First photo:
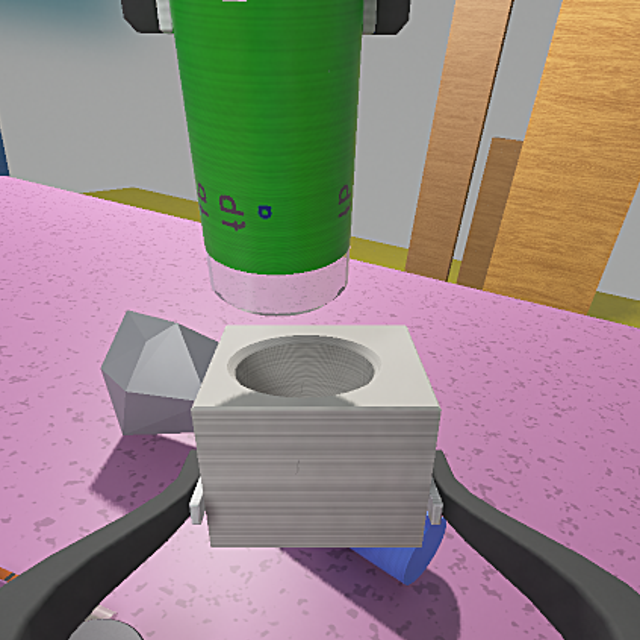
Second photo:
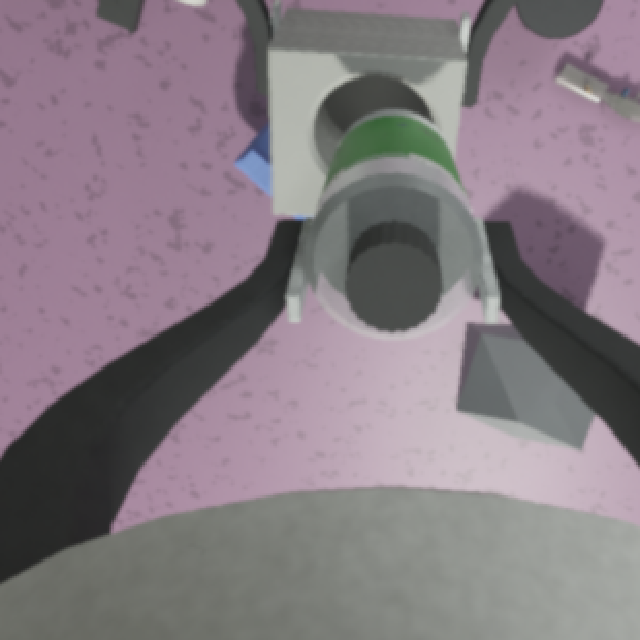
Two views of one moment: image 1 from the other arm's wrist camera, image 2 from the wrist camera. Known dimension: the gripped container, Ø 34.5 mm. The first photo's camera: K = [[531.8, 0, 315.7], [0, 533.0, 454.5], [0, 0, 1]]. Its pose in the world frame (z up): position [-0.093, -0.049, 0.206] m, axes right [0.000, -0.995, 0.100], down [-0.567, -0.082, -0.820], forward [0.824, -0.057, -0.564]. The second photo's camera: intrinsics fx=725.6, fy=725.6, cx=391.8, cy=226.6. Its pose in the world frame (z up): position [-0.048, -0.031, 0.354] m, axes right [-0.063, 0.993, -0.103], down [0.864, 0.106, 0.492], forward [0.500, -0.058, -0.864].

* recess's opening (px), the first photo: (304, 362)
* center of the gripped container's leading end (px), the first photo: (279, 284)
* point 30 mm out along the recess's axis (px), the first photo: (303, 247)
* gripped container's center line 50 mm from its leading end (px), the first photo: (268, 34)
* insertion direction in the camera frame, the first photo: [0.00, 0.84, 0.55]
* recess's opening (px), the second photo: (374, 136)
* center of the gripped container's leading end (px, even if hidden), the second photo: (393, 167)
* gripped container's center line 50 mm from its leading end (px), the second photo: (393, 221)
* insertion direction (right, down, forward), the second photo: [0.00, -0.52, 0.85]
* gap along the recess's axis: 21.4 mm
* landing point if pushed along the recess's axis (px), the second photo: (393, 137)
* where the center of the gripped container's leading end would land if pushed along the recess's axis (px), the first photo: (282, 362)
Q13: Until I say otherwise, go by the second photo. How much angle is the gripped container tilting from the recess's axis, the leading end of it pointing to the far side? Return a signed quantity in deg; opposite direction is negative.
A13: +13.0
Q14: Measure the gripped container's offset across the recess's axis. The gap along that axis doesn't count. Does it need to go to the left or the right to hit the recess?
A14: left
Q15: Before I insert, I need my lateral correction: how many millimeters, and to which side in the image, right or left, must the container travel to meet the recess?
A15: 6.1 mm, left
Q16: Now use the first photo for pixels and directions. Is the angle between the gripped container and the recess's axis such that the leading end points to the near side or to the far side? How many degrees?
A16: far side, 13.0°
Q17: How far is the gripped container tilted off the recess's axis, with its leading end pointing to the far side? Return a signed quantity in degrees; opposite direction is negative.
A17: +13.0
